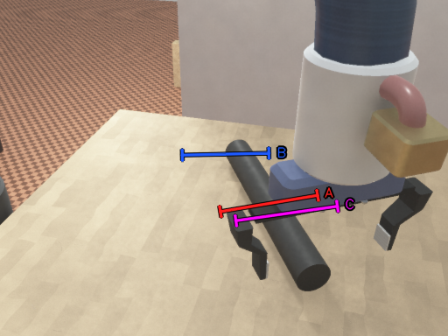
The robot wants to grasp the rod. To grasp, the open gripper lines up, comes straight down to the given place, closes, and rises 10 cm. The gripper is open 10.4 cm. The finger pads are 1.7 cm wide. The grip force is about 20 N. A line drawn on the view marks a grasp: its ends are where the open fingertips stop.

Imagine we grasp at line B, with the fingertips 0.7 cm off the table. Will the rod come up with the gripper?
No.
